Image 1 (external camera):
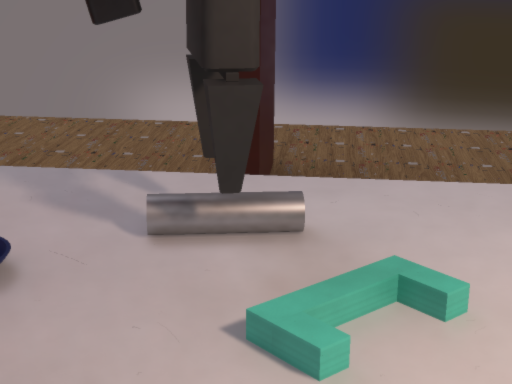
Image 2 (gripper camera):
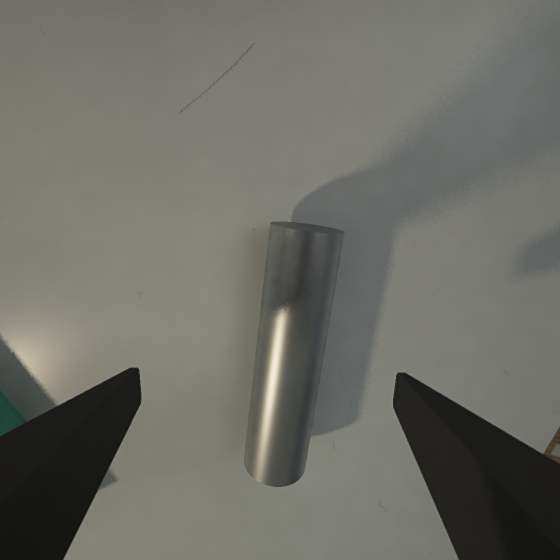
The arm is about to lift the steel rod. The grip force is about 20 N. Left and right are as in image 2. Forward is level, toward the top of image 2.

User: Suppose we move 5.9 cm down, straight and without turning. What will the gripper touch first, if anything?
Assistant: The table
